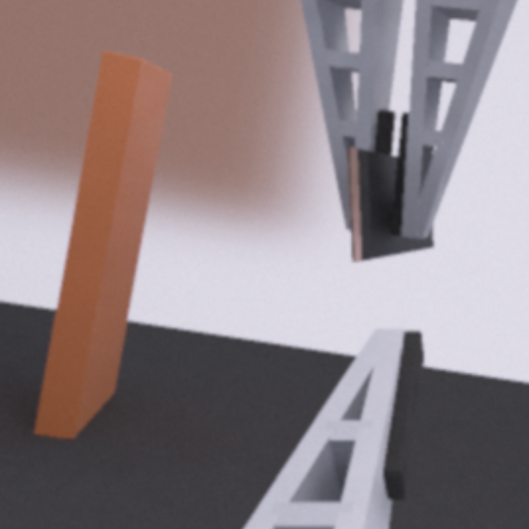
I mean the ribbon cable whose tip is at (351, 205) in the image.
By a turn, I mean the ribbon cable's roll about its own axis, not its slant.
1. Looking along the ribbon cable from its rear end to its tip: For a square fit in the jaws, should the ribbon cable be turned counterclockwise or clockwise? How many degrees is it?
8.6° counterclockwise

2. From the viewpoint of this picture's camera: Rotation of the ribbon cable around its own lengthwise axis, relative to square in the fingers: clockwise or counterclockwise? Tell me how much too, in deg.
8.6° counterclockwise

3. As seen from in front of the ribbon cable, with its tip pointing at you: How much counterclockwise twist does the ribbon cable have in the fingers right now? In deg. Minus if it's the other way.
8.6

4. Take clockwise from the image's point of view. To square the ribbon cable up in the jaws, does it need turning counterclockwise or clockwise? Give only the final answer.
clockwise
